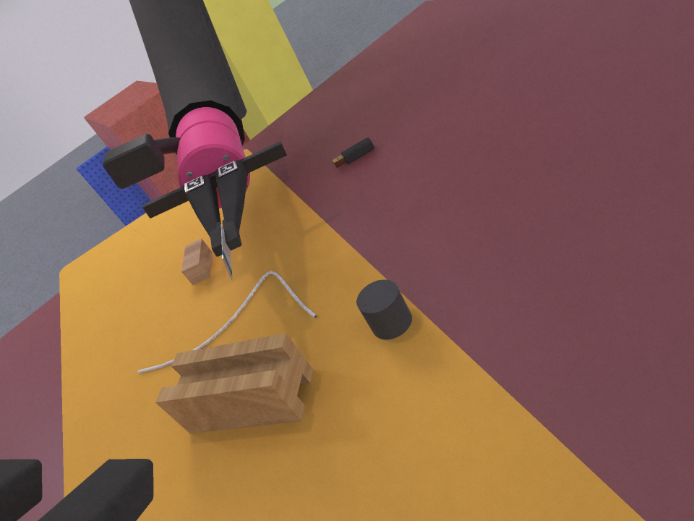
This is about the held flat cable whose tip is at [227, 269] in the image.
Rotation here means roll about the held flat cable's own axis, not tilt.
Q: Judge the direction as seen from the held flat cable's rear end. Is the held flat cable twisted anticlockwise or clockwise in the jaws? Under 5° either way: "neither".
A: Anticlockwise
